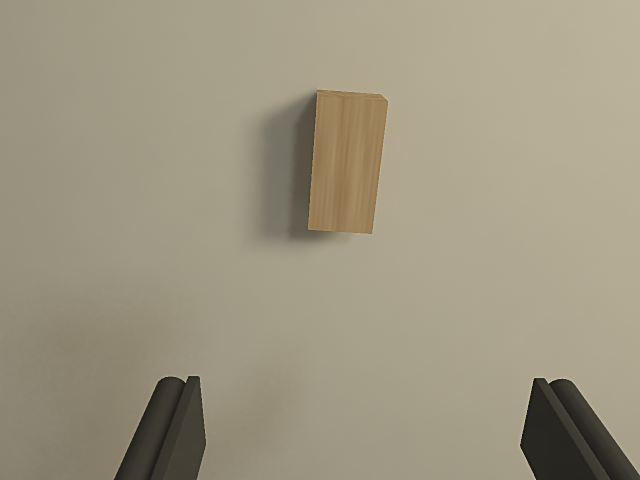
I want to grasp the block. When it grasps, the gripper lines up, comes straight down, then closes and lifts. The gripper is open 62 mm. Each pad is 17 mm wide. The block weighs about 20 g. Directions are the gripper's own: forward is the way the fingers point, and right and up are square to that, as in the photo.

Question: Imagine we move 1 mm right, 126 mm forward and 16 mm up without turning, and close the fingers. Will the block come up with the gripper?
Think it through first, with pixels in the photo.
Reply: Open fingertips: (267, 165) and (419, 167)
Their height above the table: 18 mm
Way in: clear.
The fingers overlap it by 5 mm from their tips.
Width at the pads: 27 mm
Once gripped, the pads press on it head-on.
Weight: about 20 g
Center of mass: (344, 161), 0 mm horizontally from the middle of where it's gripped
The pads can hold that.
Answer: Yes
